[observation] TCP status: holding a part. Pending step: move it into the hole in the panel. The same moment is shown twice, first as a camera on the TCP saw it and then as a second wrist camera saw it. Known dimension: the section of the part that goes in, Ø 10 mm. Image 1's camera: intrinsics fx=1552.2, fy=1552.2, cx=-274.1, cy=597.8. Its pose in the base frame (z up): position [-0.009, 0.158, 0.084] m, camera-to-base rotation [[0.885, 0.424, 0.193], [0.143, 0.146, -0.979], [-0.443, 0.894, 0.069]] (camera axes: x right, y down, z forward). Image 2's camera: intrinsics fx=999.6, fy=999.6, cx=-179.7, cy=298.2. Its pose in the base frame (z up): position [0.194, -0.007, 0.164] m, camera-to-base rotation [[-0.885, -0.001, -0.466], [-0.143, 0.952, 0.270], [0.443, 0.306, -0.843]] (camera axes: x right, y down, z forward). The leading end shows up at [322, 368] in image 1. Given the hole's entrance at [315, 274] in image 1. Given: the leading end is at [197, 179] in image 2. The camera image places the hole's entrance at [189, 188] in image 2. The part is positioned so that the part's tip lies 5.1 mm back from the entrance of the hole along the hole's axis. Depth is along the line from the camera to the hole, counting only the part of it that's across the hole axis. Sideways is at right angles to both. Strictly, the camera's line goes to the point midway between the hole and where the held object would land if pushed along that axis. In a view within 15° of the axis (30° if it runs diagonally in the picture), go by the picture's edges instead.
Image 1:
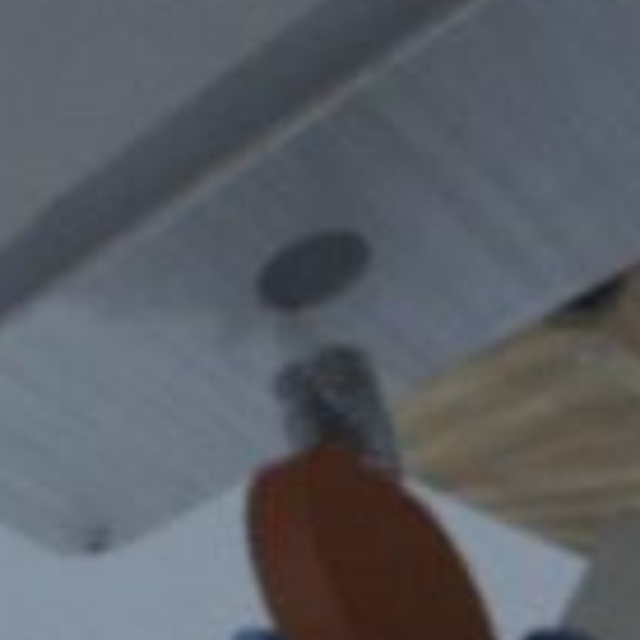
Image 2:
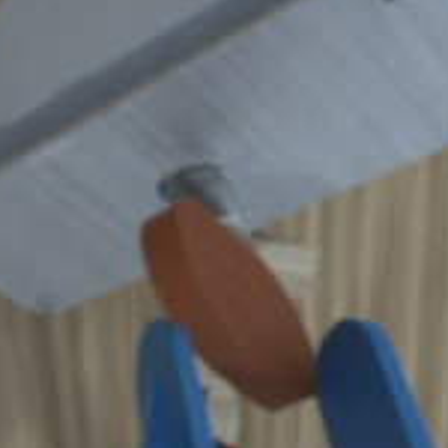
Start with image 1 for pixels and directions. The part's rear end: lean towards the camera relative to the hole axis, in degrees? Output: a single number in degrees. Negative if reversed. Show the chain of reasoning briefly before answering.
If it were straight, the part would be seen about 54° from end-on
It's seen about 59° from end-on
Its rear end leans 59 - 54 = 5° farther from the camera, so its leading end points closer to the camera
So: -5
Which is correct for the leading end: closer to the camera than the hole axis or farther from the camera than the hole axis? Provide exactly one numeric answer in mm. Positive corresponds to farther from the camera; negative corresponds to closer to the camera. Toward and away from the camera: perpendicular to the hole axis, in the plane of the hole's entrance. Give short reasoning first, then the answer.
Image 1: leading end at [322, 368], hole at [315, 274]
Image 2: leading end at [197, 179], hole at [189, 188]
Let g be the gap along the axis, d the offset away from image 1's camera, and s the offset to the right in image 1
s ≈ -2.5 mm
In image 1 it looks 9.1 mm out along the axis: 0.78 g + 0.63 d + 0.01 s = 9.1
In image 2 it looks -1.1 mm out along the axis: 0.79 g - 0.61 d + 0.08 s = -1.1
Solving: g = 5.1 mm, d = 8.1 mm
So: 8.1
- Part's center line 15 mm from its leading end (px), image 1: [354, 497]
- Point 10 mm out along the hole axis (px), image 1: [344, 350]
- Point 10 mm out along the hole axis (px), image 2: [197, 234]
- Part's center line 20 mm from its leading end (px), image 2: [223, 272]
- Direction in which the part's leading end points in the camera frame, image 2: [0.04, -0.77, 0.63]
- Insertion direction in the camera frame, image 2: [0.07, -0.84, 0.54]
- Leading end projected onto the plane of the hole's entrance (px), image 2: [193, 155]
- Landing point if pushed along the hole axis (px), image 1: [308, 330]
